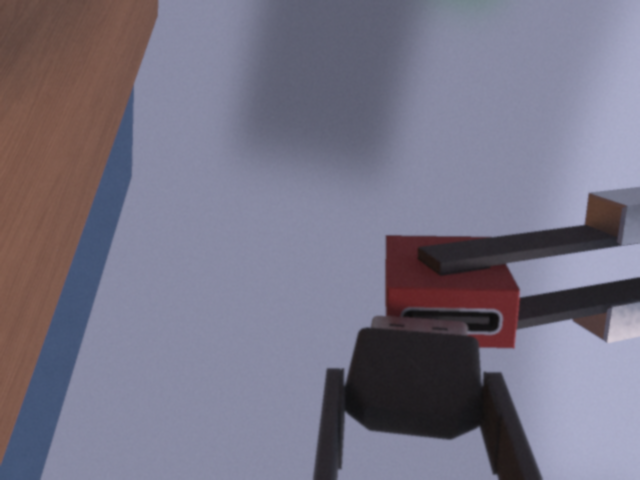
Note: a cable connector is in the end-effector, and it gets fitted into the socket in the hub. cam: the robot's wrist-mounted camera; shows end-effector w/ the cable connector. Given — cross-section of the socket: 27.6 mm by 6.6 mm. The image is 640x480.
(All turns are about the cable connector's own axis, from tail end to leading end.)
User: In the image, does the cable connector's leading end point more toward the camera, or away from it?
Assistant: away
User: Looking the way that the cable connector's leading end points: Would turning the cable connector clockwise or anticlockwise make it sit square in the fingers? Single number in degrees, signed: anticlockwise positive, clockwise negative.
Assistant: 0
